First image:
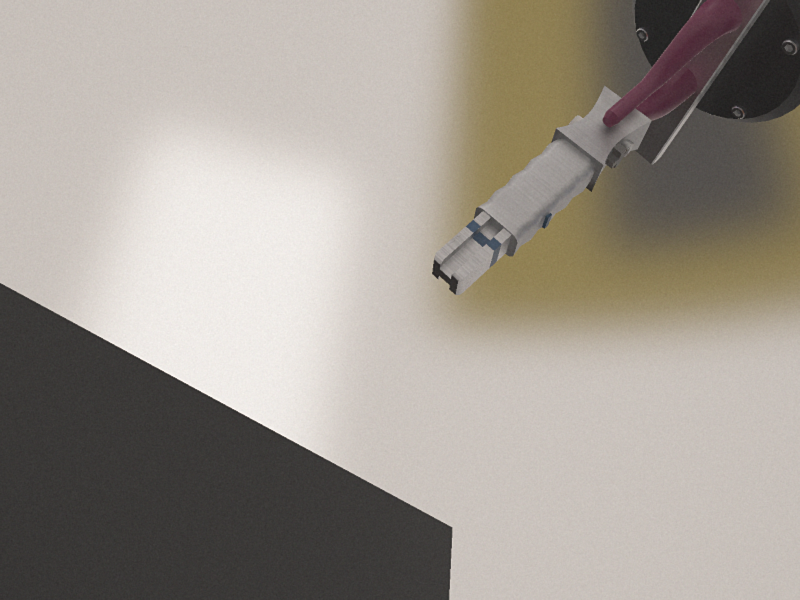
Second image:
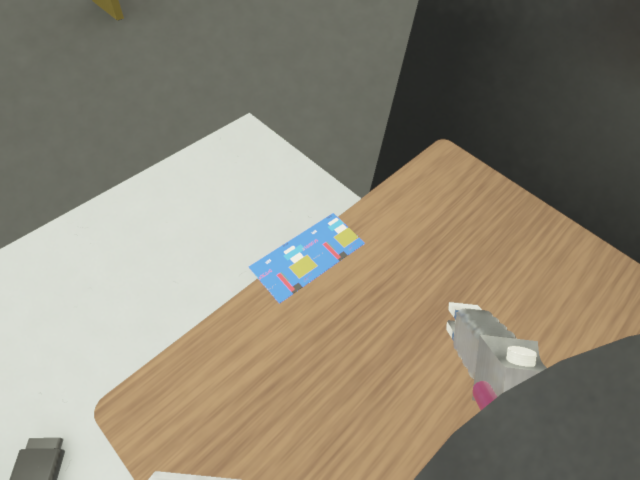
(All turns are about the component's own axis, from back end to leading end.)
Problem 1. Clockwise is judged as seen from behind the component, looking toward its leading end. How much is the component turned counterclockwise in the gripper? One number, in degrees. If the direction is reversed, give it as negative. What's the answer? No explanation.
-4.2
